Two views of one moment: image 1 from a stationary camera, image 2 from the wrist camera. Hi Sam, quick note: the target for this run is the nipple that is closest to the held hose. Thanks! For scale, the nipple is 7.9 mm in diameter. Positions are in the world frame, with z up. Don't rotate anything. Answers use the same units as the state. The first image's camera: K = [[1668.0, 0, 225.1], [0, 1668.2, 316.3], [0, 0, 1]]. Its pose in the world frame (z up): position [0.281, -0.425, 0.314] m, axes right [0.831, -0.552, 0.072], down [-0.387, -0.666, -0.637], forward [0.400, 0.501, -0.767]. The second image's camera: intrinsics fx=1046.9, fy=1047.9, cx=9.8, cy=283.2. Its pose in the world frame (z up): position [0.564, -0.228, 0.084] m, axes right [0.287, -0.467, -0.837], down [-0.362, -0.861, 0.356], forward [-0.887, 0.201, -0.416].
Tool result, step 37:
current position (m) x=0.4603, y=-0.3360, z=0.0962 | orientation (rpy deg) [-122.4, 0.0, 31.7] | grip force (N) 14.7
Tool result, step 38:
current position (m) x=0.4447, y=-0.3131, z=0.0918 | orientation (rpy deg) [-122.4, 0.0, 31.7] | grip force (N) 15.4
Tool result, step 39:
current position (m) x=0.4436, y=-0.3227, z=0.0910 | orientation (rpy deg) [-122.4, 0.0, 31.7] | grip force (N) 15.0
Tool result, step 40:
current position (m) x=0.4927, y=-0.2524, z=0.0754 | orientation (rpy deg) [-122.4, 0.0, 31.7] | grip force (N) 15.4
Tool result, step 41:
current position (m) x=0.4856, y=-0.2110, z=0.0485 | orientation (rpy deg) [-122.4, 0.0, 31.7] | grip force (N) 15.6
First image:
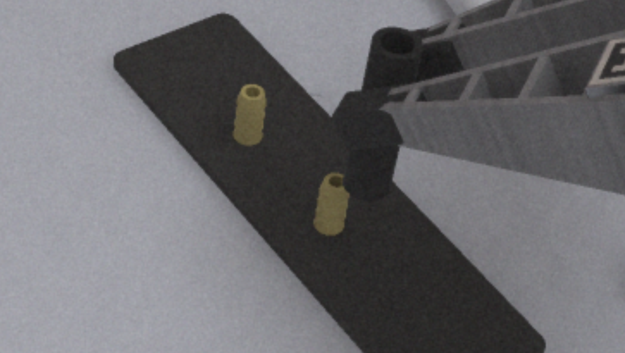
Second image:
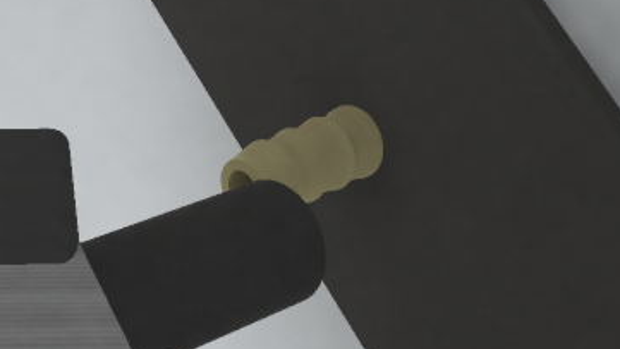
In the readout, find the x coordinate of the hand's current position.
0.4856 m
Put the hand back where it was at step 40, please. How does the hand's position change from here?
x=0.0071, y=-0.0414, z=0.0269
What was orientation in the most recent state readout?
[-122.4, 0.0, 31.7]
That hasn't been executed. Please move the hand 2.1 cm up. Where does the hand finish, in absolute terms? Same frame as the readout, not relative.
x=0.4856, y=-0.2110, z=0.0695
